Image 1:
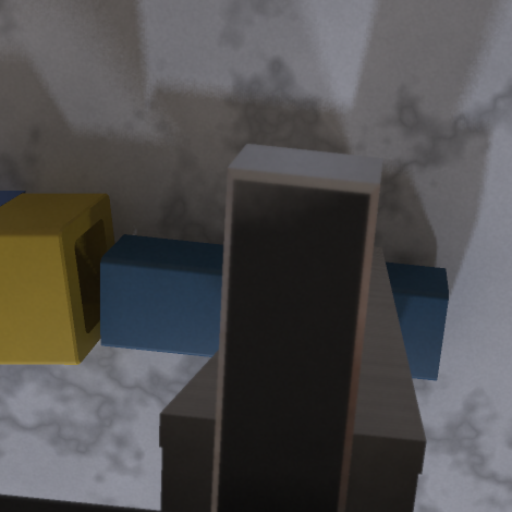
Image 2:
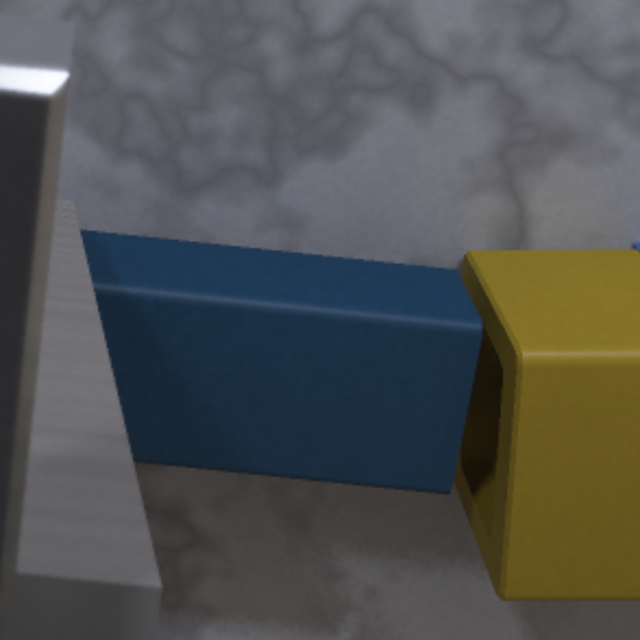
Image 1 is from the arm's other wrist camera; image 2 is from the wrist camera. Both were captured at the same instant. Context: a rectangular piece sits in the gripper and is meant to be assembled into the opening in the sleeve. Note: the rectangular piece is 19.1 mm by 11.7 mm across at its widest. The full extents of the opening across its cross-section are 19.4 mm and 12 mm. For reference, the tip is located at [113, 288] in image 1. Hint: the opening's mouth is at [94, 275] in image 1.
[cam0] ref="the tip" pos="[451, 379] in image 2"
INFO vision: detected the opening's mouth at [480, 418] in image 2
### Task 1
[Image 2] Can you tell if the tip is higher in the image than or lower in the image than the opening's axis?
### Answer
Higher
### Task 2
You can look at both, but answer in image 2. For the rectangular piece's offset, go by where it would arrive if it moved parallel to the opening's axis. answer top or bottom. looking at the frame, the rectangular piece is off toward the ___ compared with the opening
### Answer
top
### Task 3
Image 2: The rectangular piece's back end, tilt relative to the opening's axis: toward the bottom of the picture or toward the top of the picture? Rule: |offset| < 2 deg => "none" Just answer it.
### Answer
Up
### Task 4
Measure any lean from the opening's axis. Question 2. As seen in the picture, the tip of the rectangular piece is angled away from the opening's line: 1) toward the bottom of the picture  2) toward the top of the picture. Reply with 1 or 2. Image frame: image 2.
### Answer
1
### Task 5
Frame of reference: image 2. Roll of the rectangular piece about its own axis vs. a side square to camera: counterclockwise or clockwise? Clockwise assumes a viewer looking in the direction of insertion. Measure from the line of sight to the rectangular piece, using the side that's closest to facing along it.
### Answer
Clockwise
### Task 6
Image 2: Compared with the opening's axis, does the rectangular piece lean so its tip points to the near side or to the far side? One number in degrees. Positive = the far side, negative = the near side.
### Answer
3.5
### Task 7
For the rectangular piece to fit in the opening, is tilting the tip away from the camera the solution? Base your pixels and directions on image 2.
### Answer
No
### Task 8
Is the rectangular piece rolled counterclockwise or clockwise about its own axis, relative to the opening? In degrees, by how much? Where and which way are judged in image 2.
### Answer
Counterclockwise, 0.8 deg
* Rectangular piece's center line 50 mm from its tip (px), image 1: [364, 315]
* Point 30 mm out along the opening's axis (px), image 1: [247, 274]
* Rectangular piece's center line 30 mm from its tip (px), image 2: [153, 348]
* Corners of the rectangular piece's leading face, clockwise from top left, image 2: [453, 264], [484, 325], [449, 500], [422, 427]
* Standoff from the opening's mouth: 2.8 mm
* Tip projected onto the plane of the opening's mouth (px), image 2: [479, 379]
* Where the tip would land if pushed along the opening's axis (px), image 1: [99, 288]
